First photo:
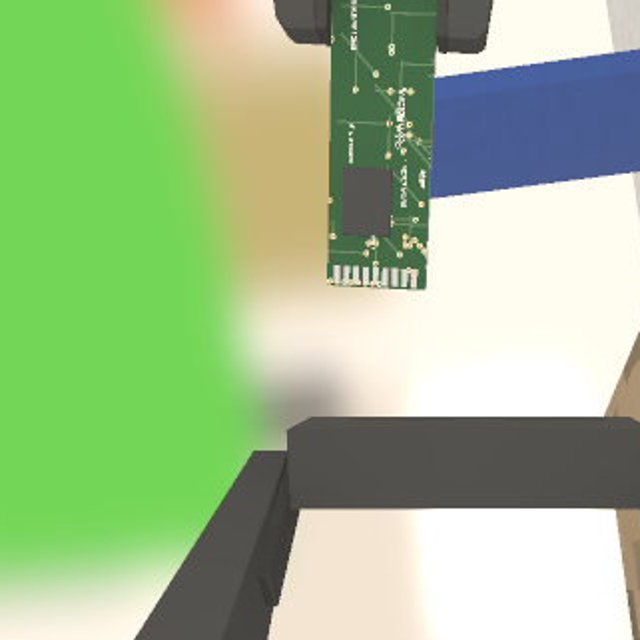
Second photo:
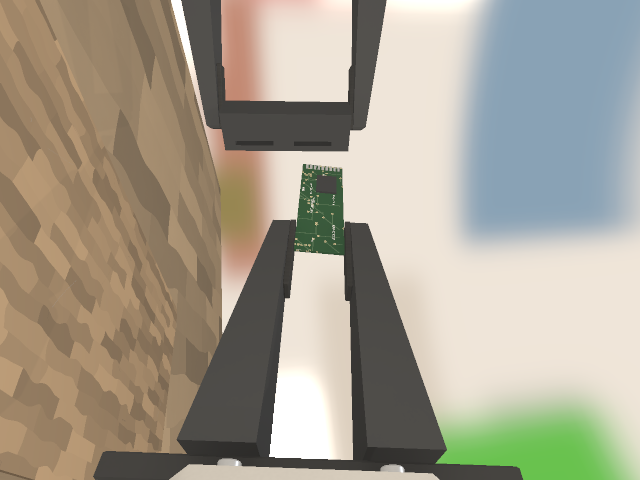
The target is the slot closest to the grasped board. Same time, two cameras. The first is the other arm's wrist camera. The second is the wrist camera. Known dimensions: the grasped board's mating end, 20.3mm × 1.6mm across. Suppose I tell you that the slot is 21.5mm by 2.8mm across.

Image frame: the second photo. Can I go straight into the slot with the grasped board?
Not yet. Tilt the grasped board's rear end 3° to the right, pivoting on its tip. Turn it 4° anticlockwise, as seen from its rear end. Shift the grasped board 4.8 mm to the left and 2.4 mm further from the camera. Then guide it straight in.

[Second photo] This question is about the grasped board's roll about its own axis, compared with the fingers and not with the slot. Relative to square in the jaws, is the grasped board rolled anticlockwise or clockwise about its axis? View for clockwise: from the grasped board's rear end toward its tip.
clockwise
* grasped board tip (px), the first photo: (376, 287)
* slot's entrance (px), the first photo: (402, 418)
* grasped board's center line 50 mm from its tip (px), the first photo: (384, 20)
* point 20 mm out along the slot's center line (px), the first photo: (401, 324)
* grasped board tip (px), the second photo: (322, 166)
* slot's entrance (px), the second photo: (312, 143)
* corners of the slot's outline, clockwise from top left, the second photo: (293, 141), (331, 141), (331, 146), (293, 145)
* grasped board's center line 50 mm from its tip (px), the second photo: (319, 233)
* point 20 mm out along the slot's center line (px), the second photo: (313, 163)
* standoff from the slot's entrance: 27.5 mm
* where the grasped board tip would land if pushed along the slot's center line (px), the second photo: (320, 139)
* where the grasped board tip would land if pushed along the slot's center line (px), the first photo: (379, 420)

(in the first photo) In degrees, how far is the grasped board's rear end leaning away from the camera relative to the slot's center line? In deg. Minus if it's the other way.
0
